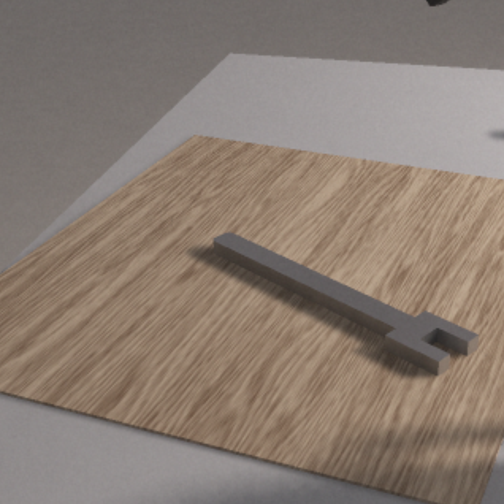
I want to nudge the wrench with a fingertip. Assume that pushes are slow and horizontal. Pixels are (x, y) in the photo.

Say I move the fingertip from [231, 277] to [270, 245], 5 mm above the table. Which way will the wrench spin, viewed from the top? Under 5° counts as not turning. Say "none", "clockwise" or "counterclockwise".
clockwise
